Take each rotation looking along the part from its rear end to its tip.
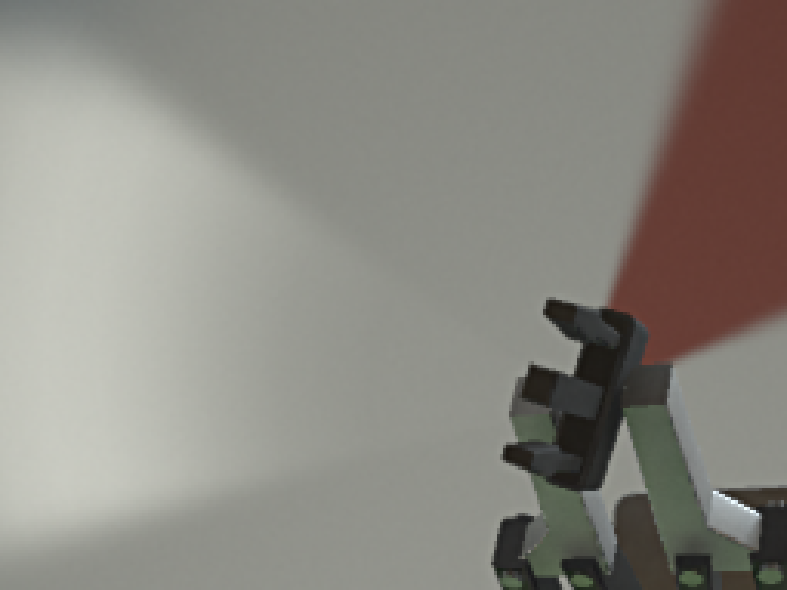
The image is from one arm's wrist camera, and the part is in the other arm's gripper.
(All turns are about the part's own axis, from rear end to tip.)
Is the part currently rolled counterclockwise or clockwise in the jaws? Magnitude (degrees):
counterclockwise, 20.0 deg
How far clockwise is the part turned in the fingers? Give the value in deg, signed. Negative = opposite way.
-20.0
